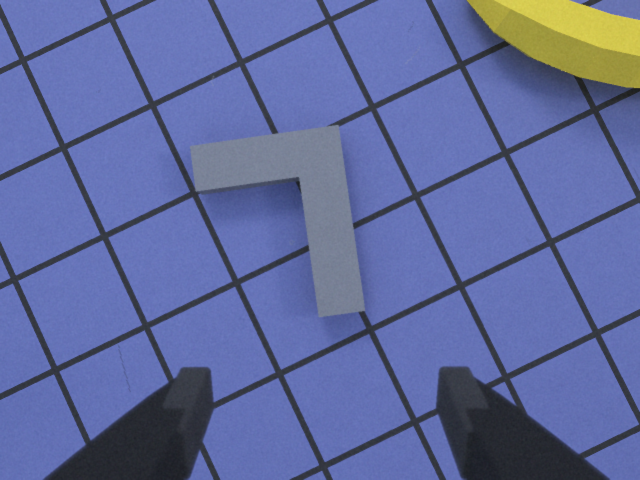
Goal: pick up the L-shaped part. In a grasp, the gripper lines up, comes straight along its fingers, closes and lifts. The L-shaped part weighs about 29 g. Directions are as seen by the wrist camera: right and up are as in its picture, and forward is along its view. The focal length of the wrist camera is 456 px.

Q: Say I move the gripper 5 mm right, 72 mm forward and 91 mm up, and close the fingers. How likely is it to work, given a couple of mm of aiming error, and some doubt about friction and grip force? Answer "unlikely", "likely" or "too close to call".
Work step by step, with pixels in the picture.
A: Open fingertips: [265, 122] and [406, 121]
Their height above the table: 27 mm
Way in: clear.
Between the pads: nothing. They close 15 mm short of it.
Answer: unlikely

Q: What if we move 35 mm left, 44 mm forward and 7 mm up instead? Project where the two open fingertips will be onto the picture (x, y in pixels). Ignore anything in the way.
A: [147, 329] and [312, 329]

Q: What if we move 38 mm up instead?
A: [212, 250] and [436, 249]

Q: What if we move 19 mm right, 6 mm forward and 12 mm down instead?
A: [282, 421] and [496, 421]

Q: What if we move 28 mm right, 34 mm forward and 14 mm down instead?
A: [316, 396] and [493, 396]

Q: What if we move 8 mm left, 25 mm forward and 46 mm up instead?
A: [206, 223] and [393, 222]

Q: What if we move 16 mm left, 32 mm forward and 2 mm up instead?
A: [189, 352] and [367, 351]

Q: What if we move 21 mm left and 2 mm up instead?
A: [134, 380] and [357, 379]
